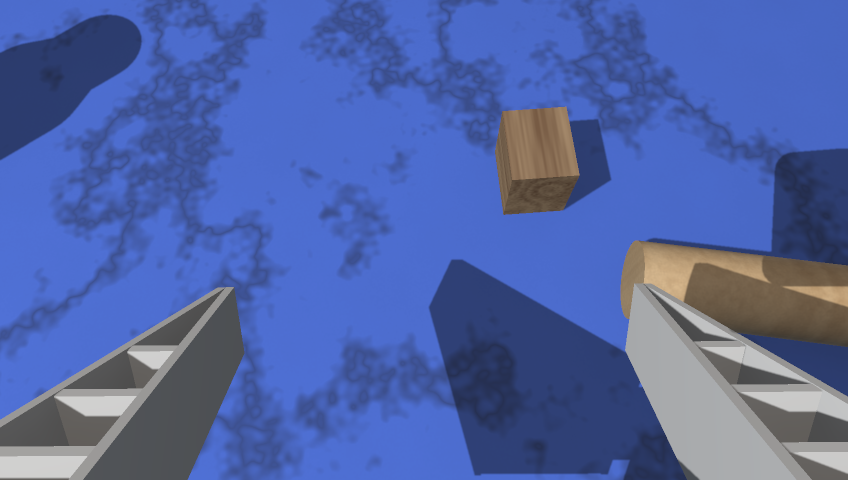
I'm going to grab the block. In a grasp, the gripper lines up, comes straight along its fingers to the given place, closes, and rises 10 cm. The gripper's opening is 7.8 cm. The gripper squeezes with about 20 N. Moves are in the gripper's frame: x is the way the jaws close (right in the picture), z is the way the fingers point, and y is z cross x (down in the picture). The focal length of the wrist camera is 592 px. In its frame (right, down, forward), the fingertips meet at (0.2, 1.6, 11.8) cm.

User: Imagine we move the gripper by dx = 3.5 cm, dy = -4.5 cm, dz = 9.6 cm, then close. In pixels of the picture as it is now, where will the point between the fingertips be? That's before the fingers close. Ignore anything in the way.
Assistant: (539, 40)

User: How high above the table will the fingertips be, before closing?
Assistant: 3.0 cm

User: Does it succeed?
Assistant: No
